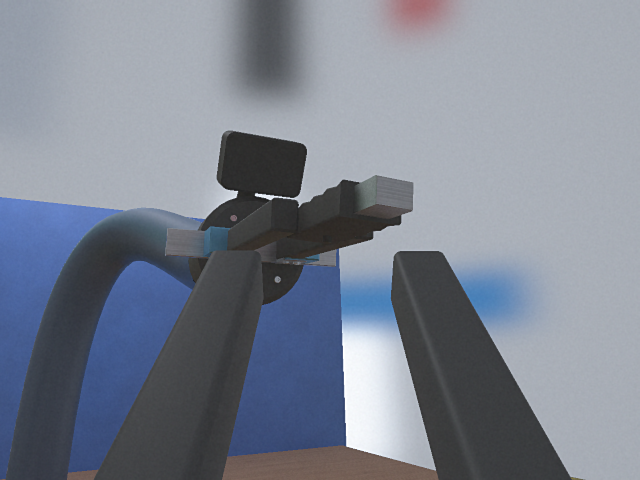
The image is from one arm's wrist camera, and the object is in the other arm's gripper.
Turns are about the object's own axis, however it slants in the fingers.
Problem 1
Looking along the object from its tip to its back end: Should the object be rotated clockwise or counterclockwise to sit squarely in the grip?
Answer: counterclockwise
